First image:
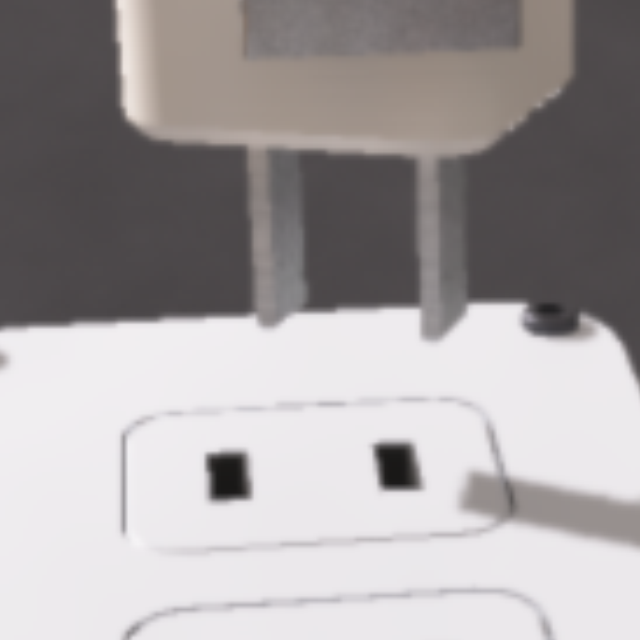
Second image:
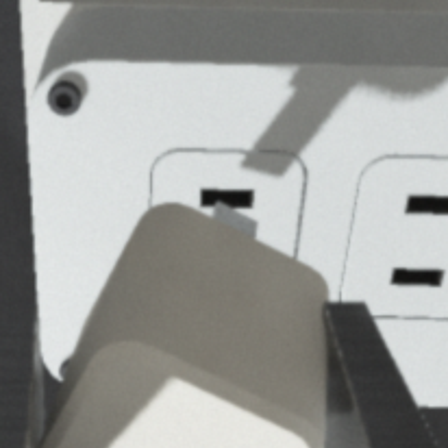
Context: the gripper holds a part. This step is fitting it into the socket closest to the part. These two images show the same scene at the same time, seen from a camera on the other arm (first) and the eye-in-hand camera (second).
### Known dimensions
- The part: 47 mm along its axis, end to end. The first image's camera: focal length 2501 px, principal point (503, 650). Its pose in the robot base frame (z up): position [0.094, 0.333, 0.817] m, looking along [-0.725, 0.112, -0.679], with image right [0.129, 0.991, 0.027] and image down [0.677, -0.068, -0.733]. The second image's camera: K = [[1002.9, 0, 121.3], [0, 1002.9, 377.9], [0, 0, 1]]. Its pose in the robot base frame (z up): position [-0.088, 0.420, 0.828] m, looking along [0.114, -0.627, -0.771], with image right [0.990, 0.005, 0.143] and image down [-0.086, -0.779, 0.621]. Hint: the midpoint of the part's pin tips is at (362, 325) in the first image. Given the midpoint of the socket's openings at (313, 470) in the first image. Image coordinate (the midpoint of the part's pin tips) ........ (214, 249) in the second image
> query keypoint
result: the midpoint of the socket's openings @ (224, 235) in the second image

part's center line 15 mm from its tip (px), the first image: (355, 122)
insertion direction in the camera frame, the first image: [0.00, 0.85, 0.52]
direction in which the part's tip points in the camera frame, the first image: [0.01, 0.91, 0.41]
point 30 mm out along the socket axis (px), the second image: (230, 354)
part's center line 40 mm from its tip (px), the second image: (176, 432)
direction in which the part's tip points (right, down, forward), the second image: [0.18, -0.61, 0.77]
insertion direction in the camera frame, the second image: [0.05, -0.63, 0.78]
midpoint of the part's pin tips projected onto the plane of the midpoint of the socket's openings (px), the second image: (213, 211)
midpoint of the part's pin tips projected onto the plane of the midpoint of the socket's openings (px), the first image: (366, 456)
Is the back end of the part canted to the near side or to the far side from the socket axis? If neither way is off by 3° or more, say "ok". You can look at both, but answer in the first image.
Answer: far side
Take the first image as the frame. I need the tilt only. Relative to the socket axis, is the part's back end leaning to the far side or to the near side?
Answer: far side
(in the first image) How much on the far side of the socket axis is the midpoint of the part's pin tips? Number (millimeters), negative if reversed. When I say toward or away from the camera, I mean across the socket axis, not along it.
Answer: 2
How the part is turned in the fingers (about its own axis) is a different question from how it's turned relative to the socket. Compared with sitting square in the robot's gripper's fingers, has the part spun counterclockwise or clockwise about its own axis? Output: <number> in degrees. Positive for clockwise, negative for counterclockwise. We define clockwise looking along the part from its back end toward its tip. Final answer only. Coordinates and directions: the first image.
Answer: 23
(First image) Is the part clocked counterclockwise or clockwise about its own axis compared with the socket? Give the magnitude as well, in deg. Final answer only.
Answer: clockwise, 24°
